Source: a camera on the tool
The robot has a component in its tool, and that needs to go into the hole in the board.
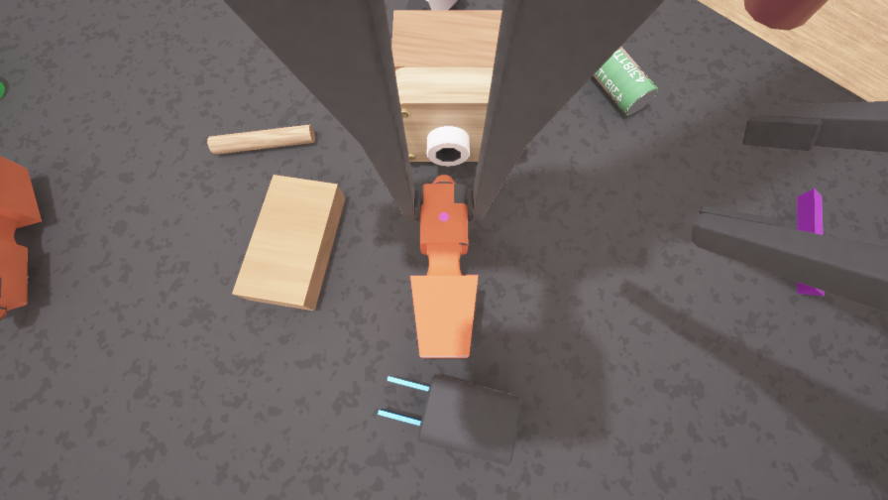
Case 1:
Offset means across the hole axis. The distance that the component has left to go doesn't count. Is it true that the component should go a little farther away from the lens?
No

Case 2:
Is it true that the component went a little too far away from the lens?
Yes

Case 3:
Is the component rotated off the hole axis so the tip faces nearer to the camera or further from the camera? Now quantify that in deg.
1° further
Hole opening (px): (448, 155)
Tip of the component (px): (443, 178)
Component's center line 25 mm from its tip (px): (444, 229)
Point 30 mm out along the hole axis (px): (448, 216)
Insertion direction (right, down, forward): [0.00, -0.95, 0.31]
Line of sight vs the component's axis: 60°
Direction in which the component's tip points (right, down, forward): [0.00, -0.95, 0.33]
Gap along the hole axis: 10.3 mm
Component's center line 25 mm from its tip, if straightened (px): (443, 229)
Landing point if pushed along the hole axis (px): (443, 158)
